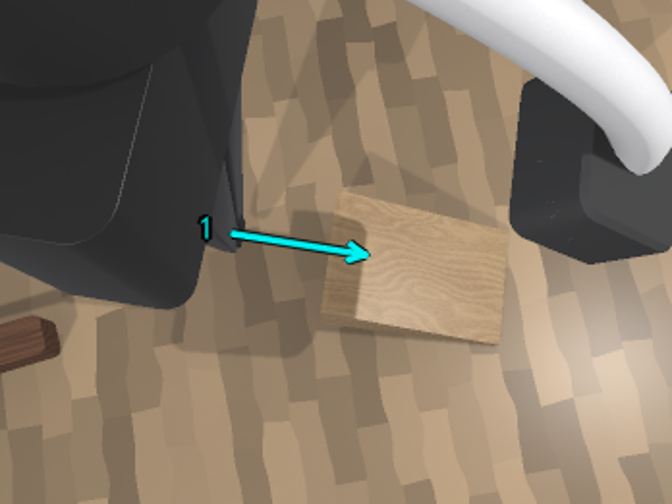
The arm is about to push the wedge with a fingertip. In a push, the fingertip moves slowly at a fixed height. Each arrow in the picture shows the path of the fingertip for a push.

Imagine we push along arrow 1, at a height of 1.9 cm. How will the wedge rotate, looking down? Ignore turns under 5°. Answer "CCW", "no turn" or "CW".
no turn
